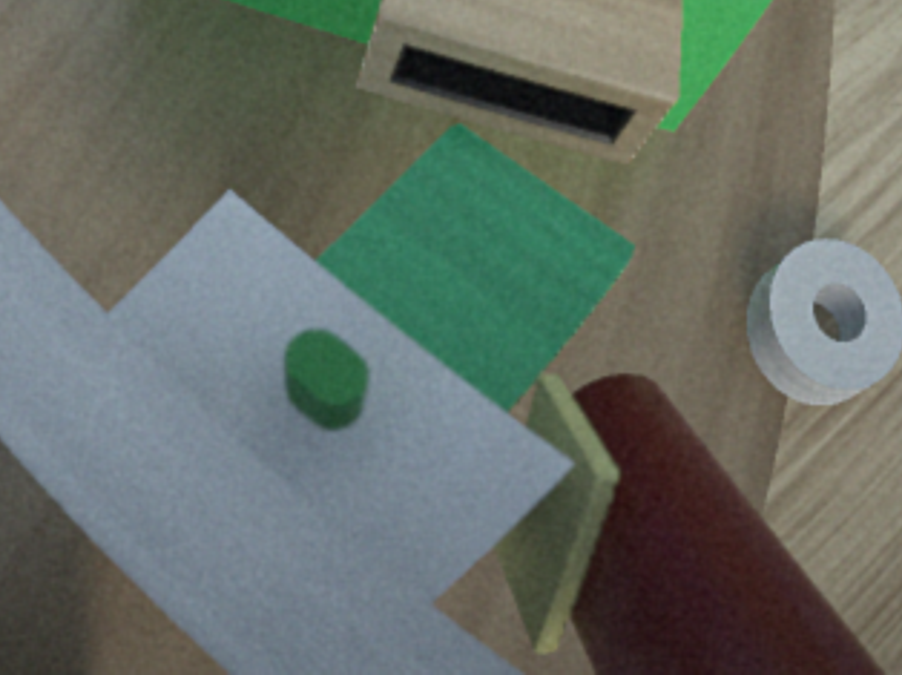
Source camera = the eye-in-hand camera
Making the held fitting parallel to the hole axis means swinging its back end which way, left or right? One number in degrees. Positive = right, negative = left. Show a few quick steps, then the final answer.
Tip at (541,194)
50 mm back along its center line: (214,530)
If it were straight, that would be at (440,643)
The difference has a component of 252.1 px left
At about 10.99 px/mm, that's 252.1 / 10.99 = 22.9 mm
Its back end leans asin(22.9 / 50) = 27° that way, so its tip points right
Final answer: +27

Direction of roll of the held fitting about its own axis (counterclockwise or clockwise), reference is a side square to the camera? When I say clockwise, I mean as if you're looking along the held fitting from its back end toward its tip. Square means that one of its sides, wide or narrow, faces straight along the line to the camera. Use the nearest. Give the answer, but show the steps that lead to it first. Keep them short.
Across its tip, its midline runs from (457,134) to (628,254)
Square to the camera, that would run from (461,127) to (622,260)
So it's rolled about 9° counterclockwise
Final answer: Counterclockwise

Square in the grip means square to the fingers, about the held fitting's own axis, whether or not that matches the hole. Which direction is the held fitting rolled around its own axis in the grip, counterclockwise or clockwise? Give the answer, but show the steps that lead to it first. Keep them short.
Across its tip, its midline runs from (457,134) to (628,254)
Square in the fingers, that would run from (462,125) to (620,262)
So it's rolled about 12° counterclockwise
Final answer: Counterclockwise

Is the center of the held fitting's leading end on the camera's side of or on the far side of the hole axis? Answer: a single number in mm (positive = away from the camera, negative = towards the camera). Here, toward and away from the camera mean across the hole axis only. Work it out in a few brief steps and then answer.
Tip at (541,194), hole at (512,97)
Gap along the axis ≈ 9.2 mm
Pushed straight in, it lands at (552,127)
Its miss has a component of 24.0 px away from the camera
Scale that way ≈ 5.01 px/mm
Offset = 24.0 / 5.01 = 4.8 mm
Final answer: +4.8

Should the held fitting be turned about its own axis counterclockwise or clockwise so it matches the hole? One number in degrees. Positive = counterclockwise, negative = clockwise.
-8

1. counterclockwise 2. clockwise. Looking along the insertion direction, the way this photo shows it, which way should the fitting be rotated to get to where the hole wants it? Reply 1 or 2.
2

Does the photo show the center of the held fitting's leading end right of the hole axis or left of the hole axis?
Right

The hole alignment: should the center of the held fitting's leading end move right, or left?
Left
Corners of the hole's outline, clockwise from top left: (407,47), (630,111), (609,141), (394,80)
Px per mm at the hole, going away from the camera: 5.2
